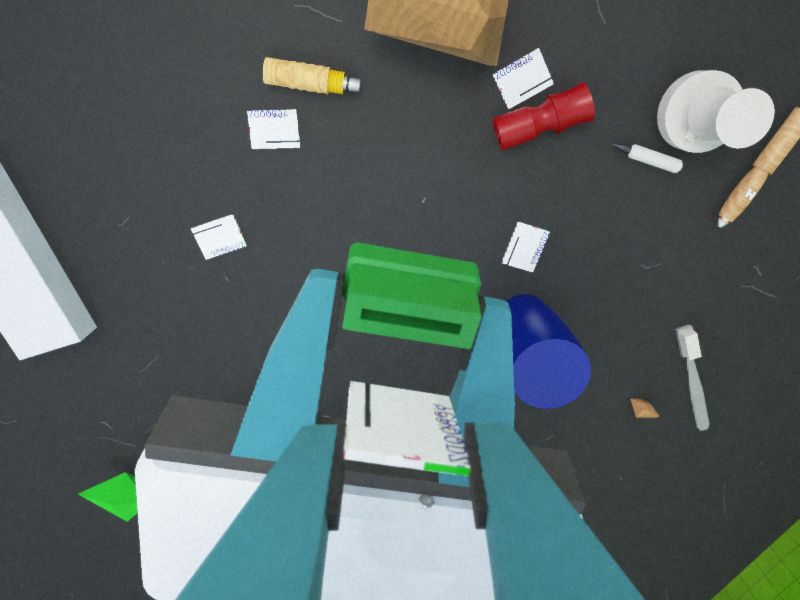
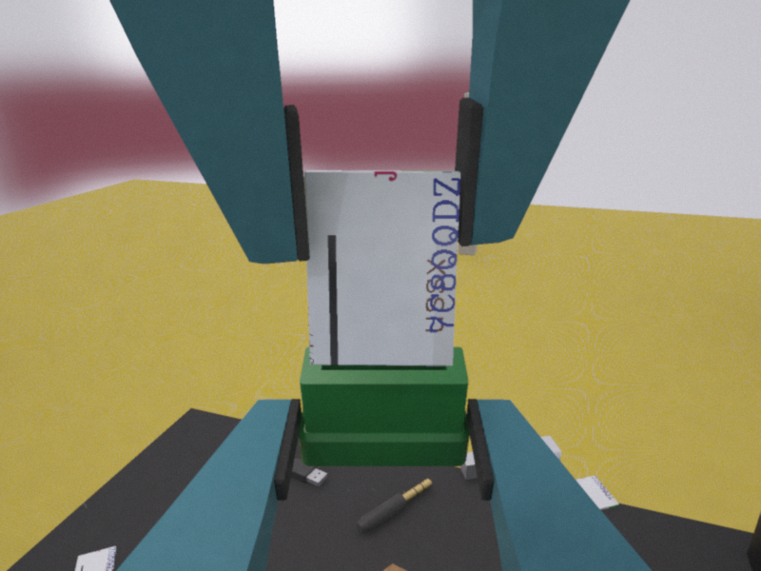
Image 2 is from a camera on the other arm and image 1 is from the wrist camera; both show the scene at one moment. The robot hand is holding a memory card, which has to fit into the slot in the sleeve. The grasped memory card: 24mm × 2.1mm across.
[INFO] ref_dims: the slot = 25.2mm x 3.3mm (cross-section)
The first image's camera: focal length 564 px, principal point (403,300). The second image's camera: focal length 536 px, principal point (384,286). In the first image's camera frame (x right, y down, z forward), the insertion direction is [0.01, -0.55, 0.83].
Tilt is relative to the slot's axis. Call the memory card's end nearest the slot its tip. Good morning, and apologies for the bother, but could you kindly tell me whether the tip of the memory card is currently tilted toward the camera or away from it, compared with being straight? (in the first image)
Away
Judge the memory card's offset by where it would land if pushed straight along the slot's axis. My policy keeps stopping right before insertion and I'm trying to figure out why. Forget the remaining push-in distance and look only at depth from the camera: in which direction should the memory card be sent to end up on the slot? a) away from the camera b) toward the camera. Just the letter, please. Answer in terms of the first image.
b
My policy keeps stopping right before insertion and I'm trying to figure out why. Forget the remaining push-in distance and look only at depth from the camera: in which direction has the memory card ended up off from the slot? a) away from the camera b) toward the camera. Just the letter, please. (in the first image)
a
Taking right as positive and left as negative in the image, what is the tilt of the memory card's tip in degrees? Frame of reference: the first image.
-3.7°
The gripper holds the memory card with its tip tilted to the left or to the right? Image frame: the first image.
The tip is tilted to the left.
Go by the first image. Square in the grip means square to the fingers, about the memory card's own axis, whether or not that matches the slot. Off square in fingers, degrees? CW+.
+11.6°
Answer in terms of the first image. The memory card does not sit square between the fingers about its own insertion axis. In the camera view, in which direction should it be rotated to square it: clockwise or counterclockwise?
Counterclockwise
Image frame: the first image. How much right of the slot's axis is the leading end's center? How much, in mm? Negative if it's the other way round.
-3
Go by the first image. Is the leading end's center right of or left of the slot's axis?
Left
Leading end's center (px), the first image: (399,392)
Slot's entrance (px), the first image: (411,321)
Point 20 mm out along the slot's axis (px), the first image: (411,375)
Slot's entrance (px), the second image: (384,364)
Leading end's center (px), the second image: (381,363)
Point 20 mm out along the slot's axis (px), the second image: (384,281)
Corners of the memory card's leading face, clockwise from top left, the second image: (311,360), (451,361), (452,366), (310,365)
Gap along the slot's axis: 12 mm
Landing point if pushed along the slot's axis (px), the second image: (381,412)
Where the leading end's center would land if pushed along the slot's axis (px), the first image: (399,361)
